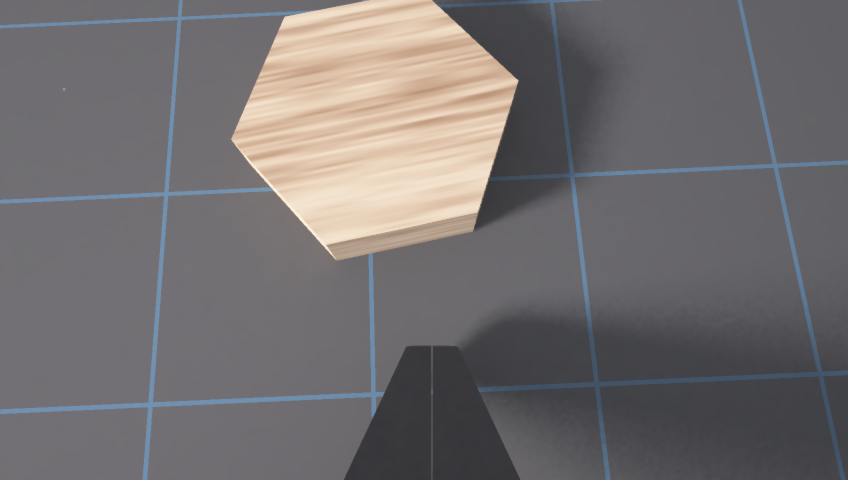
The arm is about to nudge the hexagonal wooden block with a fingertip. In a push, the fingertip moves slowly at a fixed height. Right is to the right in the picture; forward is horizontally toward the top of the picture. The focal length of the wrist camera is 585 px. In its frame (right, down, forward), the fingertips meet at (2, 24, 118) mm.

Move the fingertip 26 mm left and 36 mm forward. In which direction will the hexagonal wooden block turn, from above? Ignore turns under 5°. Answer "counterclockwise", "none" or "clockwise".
clockwise

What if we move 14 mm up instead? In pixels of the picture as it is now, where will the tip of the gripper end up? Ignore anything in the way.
(432, 356)
